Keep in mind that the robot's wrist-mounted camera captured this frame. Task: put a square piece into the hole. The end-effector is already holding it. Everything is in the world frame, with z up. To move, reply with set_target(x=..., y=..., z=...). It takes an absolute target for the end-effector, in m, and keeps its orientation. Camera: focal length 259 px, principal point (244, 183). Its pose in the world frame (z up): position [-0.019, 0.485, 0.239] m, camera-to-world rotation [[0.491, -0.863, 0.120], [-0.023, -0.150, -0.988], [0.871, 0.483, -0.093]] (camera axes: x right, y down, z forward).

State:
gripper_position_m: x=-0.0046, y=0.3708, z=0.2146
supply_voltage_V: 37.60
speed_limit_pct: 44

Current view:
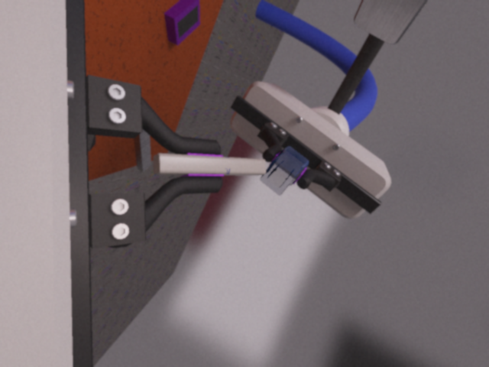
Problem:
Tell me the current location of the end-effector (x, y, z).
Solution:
x=-0.0046, y=0.3708, z=0.2146

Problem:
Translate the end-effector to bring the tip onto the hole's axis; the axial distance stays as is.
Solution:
set_target(x=-0.0071, y=0.3704, z=0.2237)

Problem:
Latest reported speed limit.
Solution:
44%
